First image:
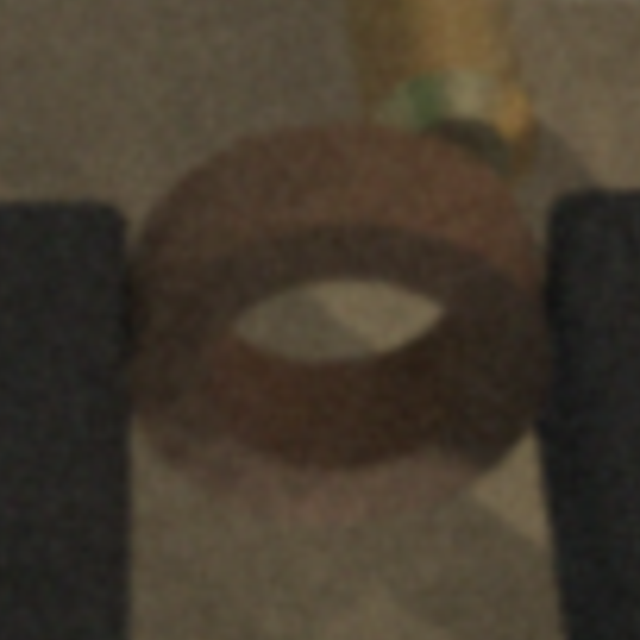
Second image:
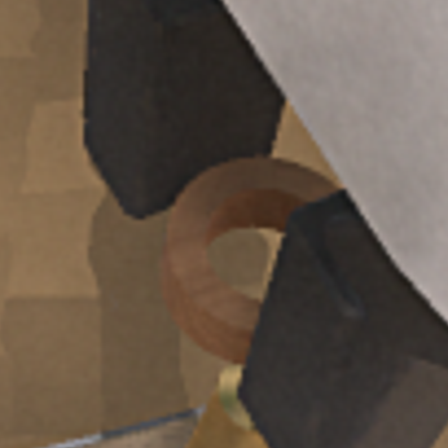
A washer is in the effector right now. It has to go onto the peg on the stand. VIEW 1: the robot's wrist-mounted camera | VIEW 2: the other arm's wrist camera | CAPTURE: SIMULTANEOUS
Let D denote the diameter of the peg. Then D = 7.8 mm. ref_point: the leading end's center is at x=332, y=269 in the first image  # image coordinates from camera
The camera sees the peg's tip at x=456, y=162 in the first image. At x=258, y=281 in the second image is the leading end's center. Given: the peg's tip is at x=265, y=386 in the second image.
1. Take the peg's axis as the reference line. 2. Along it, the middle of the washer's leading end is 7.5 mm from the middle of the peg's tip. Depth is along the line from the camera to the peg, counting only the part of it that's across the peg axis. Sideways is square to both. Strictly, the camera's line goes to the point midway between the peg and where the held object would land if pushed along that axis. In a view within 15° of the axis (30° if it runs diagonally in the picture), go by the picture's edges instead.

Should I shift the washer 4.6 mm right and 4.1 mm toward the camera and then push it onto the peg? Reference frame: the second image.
No. Tilt the washer's rear end 5° right and 4° away from the camera, pivoting on its leading end. Then make that move, and push it straight on.
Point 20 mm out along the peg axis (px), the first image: x=521, y=488
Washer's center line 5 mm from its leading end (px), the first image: x=339, y=361
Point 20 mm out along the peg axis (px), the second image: x=332, y=260
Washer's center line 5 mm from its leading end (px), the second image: x=267, y=250
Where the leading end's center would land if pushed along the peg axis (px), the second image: x=236, y=327
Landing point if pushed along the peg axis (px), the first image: x=318, y=158
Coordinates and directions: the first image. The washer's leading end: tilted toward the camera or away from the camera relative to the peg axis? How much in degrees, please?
Toward, 6°
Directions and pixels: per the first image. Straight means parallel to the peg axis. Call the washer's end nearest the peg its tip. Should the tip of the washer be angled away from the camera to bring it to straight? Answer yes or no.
yes
